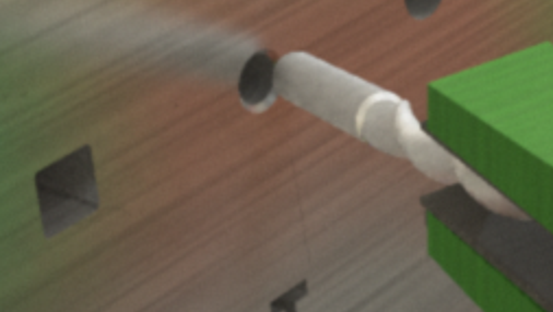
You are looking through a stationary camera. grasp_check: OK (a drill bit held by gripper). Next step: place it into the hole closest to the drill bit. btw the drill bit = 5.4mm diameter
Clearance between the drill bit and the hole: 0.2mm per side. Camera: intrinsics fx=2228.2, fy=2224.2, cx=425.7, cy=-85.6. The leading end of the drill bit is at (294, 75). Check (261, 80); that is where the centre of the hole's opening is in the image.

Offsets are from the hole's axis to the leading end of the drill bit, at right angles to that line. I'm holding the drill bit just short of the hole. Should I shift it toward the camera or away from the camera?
I should shift it toward the camera.

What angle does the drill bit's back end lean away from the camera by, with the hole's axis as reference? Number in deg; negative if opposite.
-30

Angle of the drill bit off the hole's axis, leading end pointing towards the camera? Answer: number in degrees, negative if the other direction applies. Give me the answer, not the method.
-30
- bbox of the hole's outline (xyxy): [242, 54, 279, 106]
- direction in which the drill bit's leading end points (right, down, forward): [-0.37, -0.09, 0.93]
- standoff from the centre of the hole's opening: 3 mm
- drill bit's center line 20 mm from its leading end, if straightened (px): (438, 116)
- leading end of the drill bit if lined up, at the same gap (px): (280, 86)
